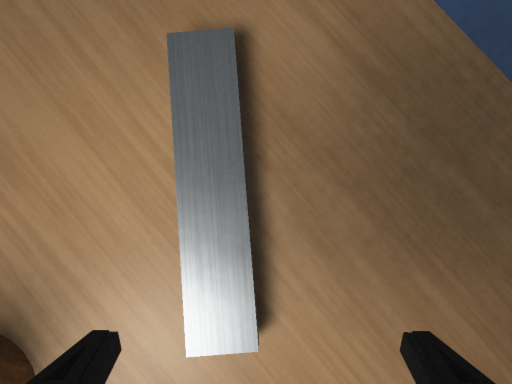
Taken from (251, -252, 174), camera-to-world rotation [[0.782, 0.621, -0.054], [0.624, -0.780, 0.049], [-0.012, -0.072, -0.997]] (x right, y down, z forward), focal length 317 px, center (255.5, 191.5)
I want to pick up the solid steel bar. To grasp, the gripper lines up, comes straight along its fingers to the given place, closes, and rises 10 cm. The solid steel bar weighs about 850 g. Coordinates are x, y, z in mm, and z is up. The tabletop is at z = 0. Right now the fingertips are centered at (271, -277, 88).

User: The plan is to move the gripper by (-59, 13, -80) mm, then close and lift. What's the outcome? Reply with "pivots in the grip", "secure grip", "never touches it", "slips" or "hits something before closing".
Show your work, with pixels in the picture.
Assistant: Open fingertips: (118, 188) and (257, 187)
Their height above the table: 8 mm
Way in: clear.
The fingers overlap it by 15 mm from their tips.
Width at the pads: 33 mm
Once gripped, the pads press on it head-on.
Weight: about 850 g
Center of mass: (213, 188)
The pads can hold that.
Answer: secure grip

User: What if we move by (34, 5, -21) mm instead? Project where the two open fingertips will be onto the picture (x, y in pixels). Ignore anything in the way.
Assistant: (238, 371) and (465, 372)

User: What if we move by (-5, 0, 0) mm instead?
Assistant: (105, 326) and (383, 327)
